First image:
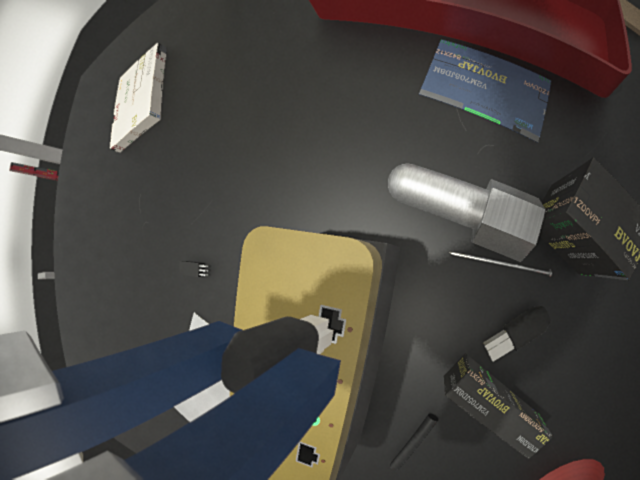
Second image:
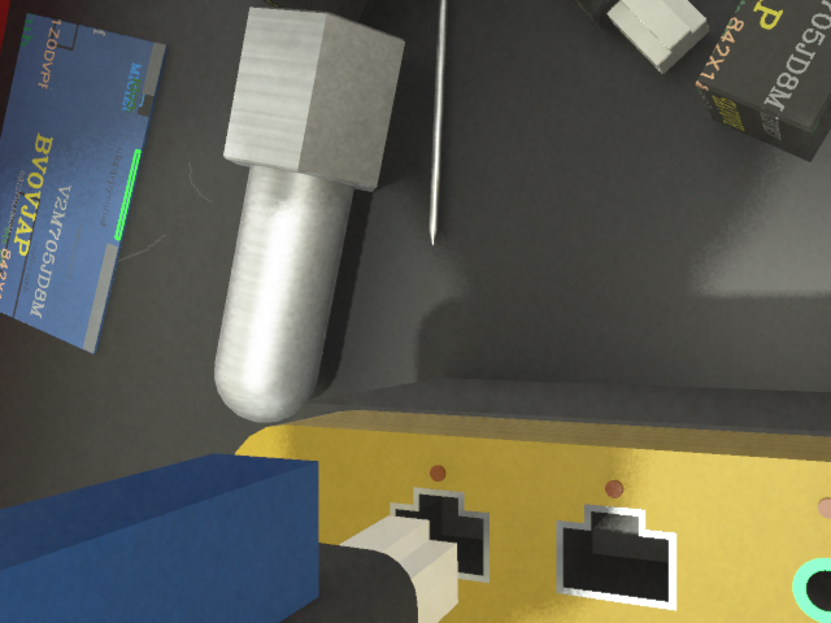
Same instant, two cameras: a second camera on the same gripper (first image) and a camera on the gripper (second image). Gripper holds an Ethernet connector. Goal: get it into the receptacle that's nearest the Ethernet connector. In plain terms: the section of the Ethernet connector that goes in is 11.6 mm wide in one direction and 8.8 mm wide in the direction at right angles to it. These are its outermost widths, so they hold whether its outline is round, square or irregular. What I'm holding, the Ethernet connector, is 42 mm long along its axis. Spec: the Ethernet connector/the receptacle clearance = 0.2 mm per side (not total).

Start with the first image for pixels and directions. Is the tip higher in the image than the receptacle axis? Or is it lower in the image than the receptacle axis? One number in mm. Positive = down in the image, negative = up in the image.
1
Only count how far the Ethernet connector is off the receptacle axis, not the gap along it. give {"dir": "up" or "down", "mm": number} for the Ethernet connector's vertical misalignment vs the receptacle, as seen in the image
{"dir": "down", "mm": 1}
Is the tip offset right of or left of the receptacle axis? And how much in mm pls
0 mm
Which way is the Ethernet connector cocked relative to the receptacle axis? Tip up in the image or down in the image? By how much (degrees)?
0°
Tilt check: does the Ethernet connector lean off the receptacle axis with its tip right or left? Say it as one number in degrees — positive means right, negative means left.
2
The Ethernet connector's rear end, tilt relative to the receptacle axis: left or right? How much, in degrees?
2° left
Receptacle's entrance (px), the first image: x=328, y=324
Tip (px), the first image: x=317, y=333
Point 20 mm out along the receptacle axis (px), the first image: x=306, y=338
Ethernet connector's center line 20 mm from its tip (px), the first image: x=287, y=349
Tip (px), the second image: x=410, y=565
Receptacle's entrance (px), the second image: x=438, y=541
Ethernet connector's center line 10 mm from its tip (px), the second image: x=368, y=597
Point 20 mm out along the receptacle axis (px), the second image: x=360, y=590
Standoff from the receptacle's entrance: 10 mm
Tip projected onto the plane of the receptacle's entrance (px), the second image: x=445, y=543
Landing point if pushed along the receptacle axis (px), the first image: x=327, y=326
